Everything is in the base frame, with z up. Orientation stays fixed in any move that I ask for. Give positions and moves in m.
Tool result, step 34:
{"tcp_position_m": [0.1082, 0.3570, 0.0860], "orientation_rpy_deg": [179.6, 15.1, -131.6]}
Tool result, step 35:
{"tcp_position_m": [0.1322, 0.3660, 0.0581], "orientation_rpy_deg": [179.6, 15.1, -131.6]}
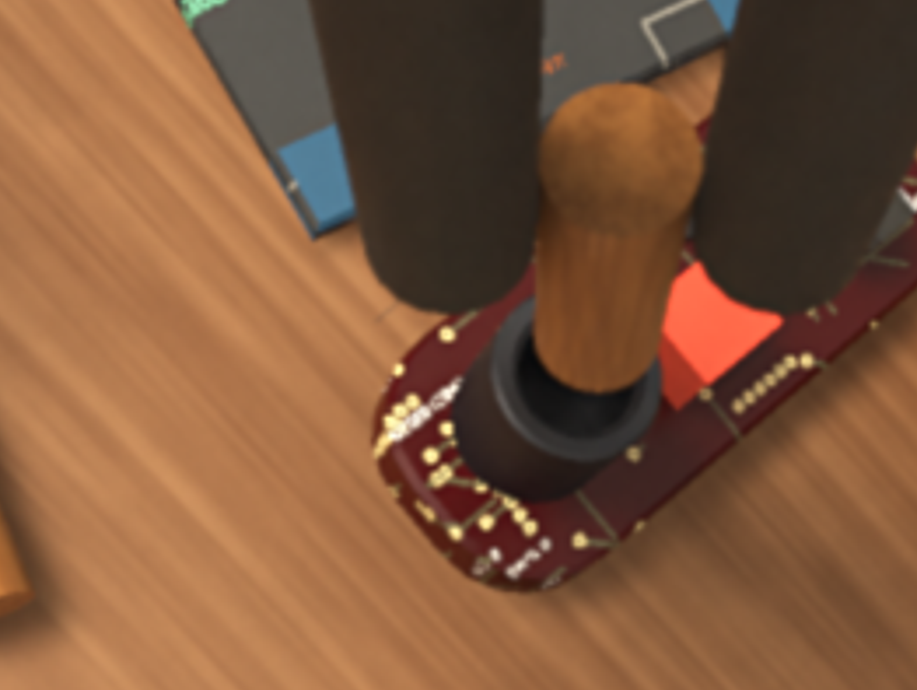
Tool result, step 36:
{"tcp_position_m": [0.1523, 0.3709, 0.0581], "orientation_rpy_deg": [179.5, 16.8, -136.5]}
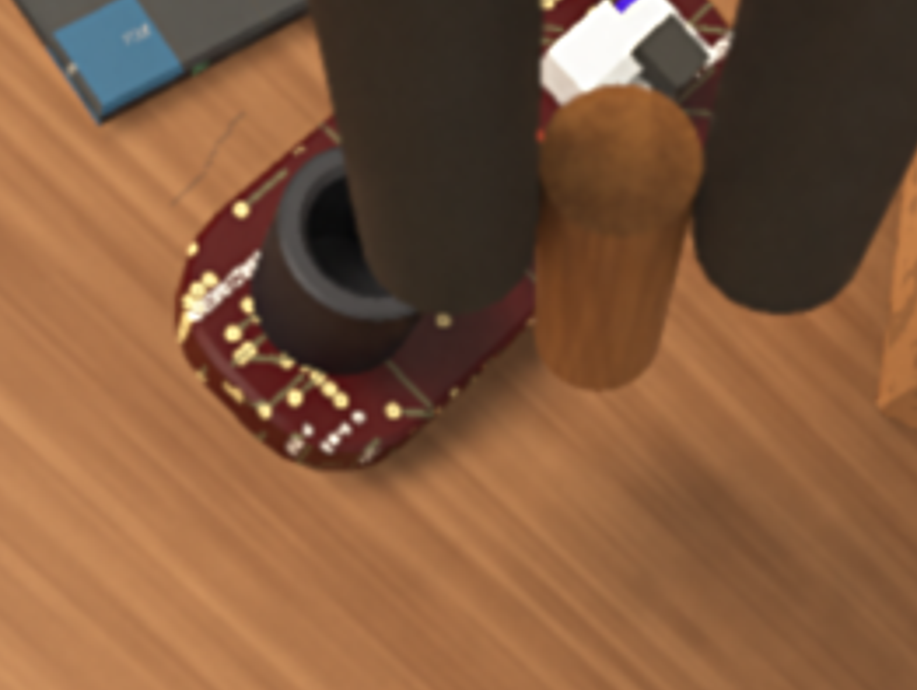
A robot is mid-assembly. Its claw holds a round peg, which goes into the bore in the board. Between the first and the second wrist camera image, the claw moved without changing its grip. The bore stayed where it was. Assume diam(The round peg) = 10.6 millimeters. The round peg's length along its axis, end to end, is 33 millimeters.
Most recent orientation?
[179.5, 16.8, -136.5]
